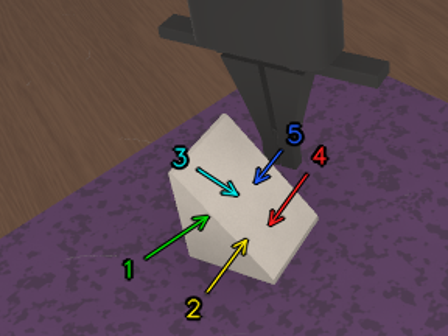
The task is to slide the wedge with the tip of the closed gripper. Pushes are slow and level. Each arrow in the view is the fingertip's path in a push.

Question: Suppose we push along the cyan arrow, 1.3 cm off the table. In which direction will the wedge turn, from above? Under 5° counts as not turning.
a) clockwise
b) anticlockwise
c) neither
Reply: a
